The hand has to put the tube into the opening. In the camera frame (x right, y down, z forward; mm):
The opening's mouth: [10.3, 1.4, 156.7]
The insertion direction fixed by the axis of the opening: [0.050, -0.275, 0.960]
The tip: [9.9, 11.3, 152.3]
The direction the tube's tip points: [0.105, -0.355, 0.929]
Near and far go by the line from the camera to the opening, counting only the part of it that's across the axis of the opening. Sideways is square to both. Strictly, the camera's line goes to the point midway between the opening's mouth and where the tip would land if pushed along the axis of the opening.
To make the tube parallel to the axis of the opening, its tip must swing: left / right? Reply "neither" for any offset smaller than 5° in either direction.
neither

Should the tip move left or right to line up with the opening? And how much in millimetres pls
0.5 mm right

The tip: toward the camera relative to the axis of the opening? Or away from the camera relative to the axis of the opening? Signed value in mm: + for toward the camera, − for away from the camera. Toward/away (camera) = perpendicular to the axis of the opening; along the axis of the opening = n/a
-8.3

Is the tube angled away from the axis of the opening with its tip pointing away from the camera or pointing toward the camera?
toward
